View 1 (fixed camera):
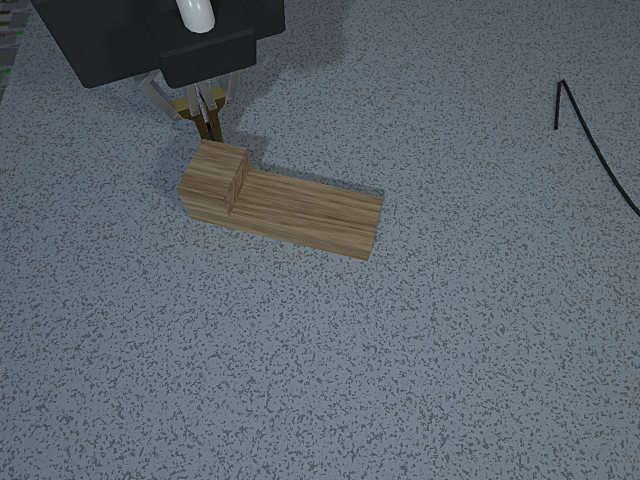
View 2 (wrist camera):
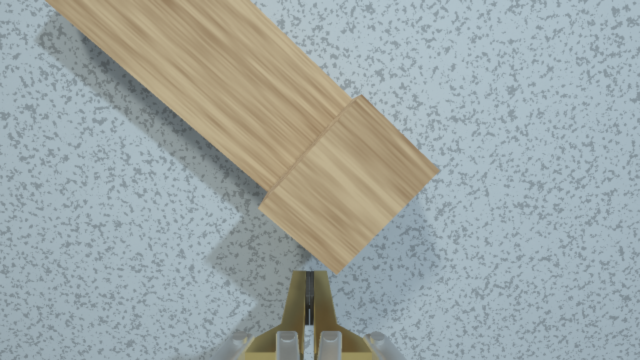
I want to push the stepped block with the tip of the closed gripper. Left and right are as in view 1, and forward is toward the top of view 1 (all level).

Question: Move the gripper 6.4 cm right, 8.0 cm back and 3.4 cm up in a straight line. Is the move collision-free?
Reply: No.
